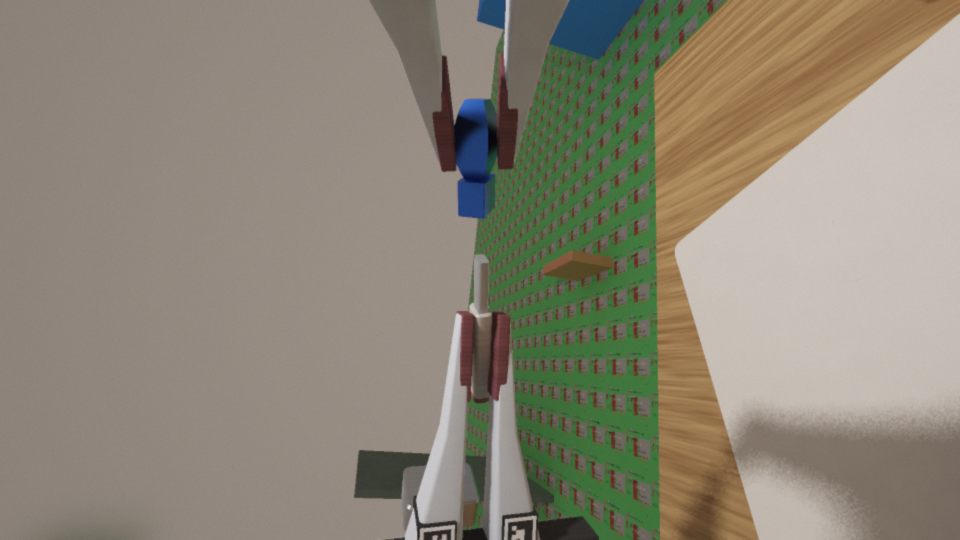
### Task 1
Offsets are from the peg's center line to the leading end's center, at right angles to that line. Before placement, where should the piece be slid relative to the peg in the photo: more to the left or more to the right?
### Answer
It should be slid more to the right.
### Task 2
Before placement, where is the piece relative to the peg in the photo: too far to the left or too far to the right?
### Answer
It's too far to the left.
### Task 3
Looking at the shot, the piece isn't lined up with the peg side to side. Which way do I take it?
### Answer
Right
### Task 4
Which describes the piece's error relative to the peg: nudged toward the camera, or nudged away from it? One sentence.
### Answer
It's nudged toward the camera.
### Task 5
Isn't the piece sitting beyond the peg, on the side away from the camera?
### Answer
No
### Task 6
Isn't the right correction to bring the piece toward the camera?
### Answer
No
